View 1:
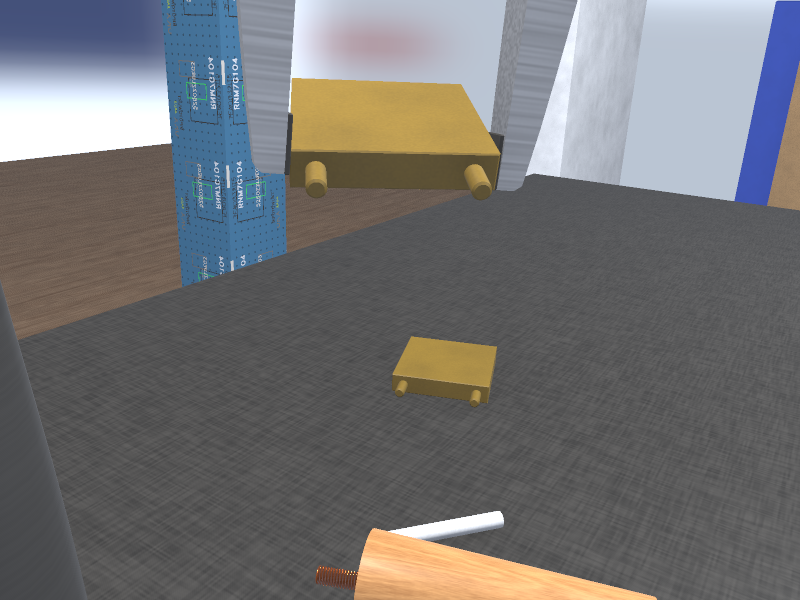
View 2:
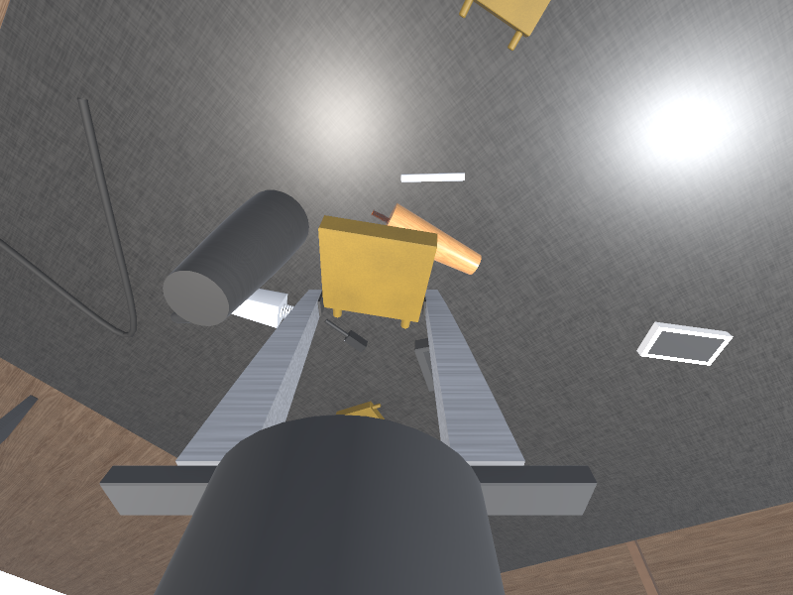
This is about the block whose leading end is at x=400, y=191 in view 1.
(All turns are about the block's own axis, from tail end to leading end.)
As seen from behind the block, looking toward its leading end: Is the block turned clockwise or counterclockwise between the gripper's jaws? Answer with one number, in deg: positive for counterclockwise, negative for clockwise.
-7
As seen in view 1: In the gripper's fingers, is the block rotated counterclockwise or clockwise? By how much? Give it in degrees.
7° counterclockwise
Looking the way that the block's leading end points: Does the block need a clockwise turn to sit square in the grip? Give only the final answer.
no
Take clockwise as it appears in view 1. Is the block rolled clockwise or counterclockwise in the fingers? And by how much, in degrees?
7° counterclockwise
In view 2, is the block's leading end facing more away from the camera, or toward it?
away
